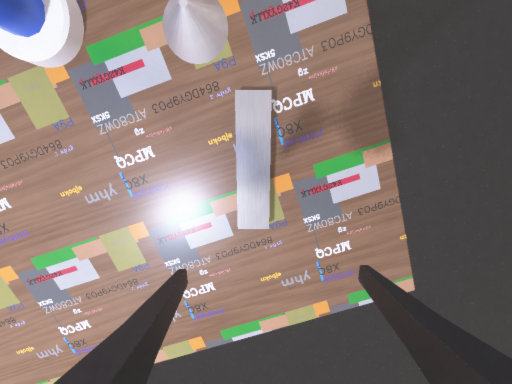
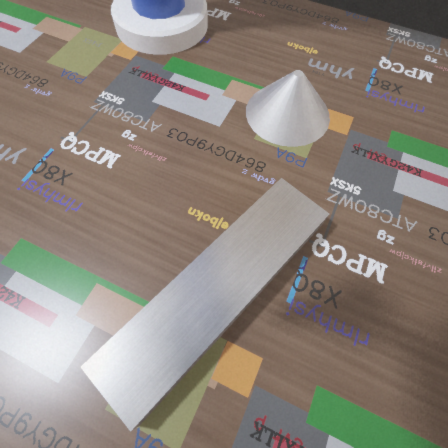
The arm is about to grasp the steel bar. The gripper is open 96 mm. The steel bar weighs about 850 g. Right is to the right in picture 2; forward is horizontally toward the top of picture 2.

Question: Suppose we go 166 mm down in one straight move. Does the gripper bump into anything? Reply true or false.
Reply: true
